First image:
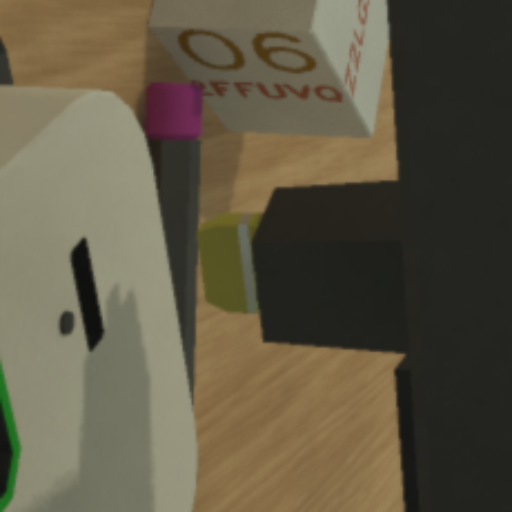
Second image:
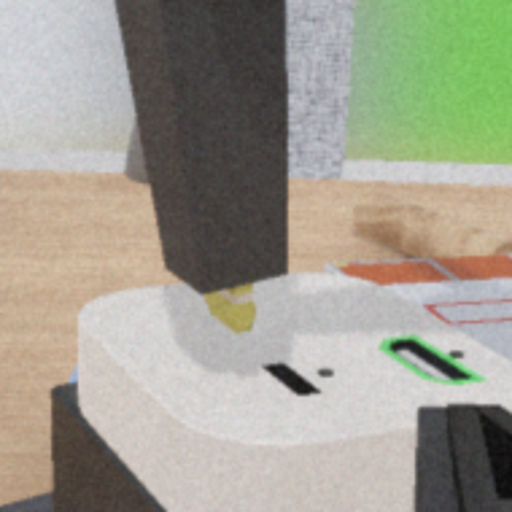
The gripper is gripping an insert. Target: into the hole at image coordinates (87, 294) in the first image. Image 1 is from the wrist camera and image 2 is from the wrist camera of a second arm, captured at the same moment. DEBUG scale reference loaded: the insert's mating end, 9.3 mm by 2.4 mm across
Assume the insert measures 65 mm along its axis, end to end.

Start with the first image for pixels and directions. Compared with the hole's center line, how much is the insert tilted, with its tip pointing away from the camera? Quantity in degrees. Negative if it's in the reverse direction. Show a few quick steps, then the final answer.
If it were straight, the insert would be seen about 68° from end-on
It's seen about 75° from end-on
Its back end leans 75 - 68 = 7° away from the camera, so its tip points toward the camera
Answer: -7
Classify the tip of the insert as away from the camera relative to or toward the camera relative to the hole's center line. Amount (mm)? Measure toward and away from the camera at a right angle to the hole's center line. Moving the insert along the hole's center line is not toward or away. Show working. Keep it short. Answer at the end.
The first image: tip at (203, 263), hole at (87, 294)
The second image: tip at (230, 322), hole at (291, 379)
Let g be the gap along the axis, d the offset away from the first image's camera, and s the offset downward in the first image
s ≈ -3.4 mm
In the first image it looks 9.7 mm out along the axis: 0.9 g + 0.43 d + 0.01 s = 9.7
In the second image it looks -7.0 mm across the axis (right is positive): -1.0 d + 0.08 s = -7.0
Solving: g = 7.6 mm, d = 6.7 mm
Answer: away, 6.7 mm
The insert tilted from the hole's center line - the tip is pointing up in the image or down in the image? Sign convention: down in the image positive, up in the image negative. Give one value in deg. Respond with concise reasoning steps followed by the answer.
Tip at (203, 263)
10 mm back along its center line: (314, 264)
If it were straight, that would be at (310, 269)
The difference has a component of 5.9 px up in the image
At about 11.17 px/mm, that's 5.9 / 11.17 = 0.5 mm
Its back end leans asin(0.5 / 10) = 3° that way, so its tip points down in the image
Answer: +3
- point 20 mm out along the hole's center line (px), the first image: (311, 309)
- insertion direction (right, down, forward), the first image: [-0.99, -0.05, 0.14]
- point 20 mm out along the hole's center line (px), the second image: (299, 209)
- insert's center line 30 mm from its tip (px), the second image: (203, 48)
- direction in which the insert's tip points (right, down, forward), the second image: [0.05, 0.91, 0.42]
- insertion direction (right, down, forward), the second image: [-0.06, 0.92, 0.38]
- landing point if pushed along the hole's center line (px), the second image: (228, 385)
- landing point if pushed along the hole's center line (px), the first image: (124, 258)
